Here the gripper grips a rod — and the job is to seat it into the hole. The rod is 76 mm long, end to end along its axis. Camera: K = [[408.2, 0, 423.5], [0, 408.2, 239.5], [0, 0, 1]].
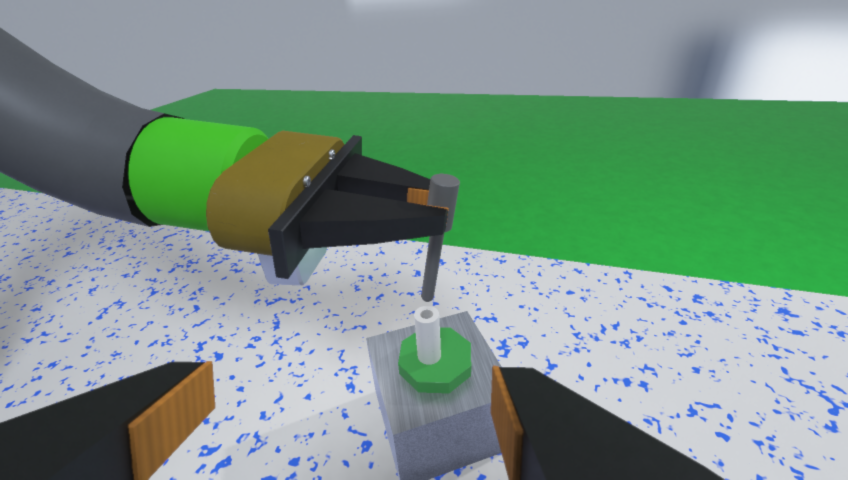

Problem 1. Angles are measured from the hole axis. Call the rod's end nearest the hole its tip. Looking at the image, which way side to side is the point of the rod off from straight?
Left

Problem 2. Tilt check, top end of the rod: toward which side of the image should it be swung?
Left

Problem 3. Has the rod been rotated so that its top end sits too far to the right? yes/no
yes

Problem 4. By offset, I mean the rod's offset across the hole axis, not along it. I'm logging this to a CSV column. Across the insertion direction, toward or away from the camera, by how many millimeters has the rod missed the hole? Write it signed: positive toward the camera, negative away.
-2.6
